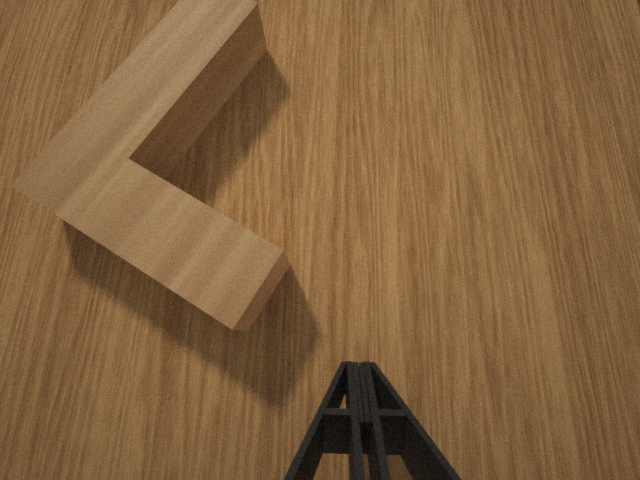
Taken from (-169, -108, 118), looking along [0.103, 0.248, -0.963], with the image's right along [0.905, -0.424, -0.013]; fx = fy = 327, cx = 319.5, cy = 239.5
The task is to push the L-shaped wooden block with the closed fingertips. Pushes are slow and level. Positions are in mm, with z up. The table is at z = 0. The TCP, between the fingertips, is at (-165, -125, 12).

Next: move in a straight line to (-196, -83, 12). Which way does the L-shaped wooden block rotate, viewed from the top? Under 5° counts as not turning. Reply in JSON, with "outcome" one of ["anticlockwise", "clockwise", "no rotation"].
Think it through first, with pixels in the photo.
The push goes from (357, 376) to (212, 293).
In the photo, it goes mostly left.
The center of mass is at (169, 153).
The push's line passes below the center of mass.
Pushing left, below the center of mass, turns it clockwise.
Answer: {"outcome": "clockwise"}

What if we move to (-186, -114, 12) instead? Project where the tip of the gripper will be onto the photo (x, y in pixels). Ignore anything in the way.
(281, 374)

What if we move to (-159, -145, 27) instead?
(423, 454)
